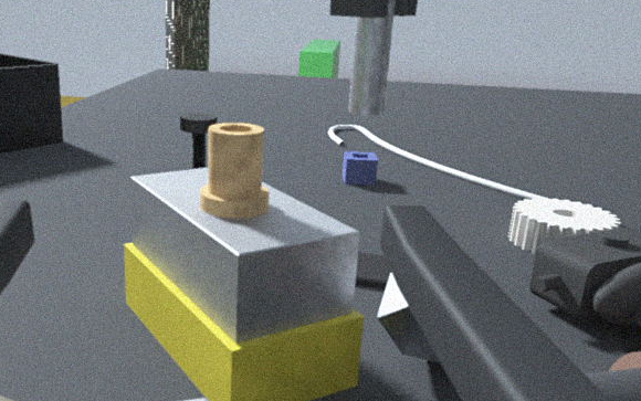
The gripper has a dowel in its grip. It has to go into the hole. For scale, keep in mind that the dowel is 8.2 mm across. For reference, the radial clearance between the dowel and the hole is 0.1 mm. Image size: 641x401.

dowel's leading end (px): (366, 112)
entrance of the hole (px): (236, 128)
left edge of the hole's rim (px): (219, 127)
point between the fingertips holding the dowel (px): (374, 15)
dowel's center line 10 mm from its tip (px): (370, 68)
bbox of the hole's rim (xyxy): [219, 125, 253, 132]
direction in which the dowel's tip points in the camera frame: [-0.03, 0.94, 0.34]
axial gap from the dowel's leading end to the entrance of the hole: 6.0 mm
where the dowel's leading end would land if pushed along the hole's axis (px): (363, 137)
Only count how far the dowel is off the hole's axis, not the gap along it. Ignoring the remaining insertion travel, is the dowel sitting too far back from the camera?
No.
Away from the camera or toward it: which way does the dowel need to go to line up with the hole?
away
